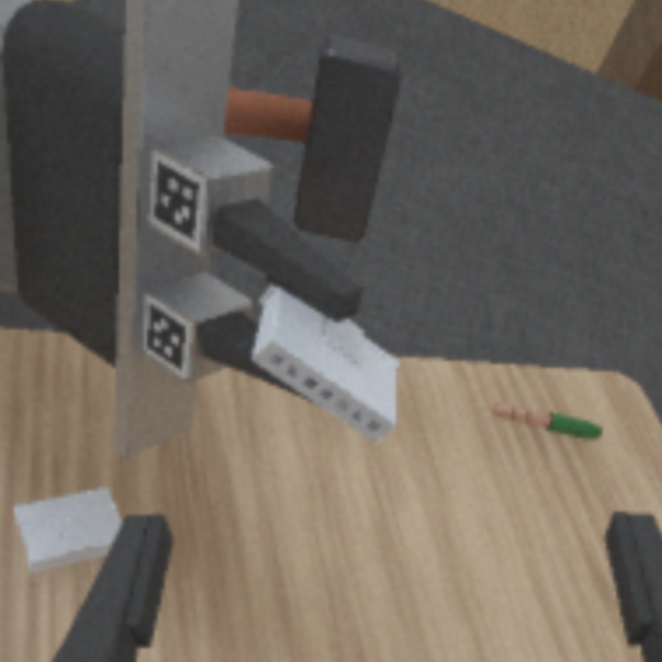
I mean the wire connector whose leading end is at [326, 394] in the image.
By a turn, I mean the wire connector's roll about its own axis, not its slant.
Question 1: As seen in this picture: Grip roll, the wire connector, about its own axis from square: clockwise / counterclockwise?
clockwise

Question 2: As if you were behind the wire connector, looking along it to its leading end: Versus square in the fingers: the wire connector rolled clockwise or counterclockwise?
counterclockwise

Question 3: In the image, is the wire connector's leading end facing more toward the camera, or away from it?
toward
